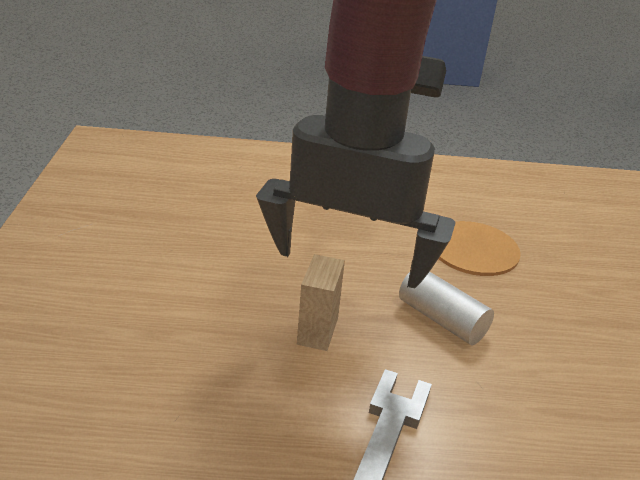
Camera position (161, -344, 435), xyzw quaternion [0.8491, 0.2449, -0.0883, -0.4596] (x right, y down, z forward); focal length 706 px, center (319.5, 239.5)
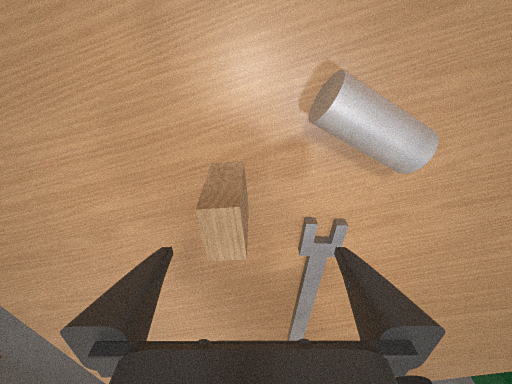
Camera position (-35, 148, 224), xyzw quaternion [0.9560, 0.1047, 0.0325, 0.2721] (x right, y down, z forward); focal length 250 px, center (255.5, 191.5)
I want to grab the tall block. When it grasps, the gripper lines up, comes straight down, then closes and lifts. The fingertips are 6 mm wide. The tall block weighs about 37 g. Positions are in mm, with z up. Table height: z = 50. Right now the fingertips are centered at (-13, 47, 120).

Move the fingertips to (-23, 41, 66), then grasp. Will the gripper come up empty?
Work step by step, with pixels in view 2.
Open fingertips: (178, 203) and (300, 203)
Their height above the table: 16 mm
Way in: clear.
The fingers overlap it by 44 mm from their tips.
Width at the pads: 25 mm
Once gripped, the pads press on it about 5° from head-on.
Weight: about 37 g
Center of mass: (227, 207), 6 mm horizontally from the middle of where it's gripped
The pads can hold that.
Answer: No.
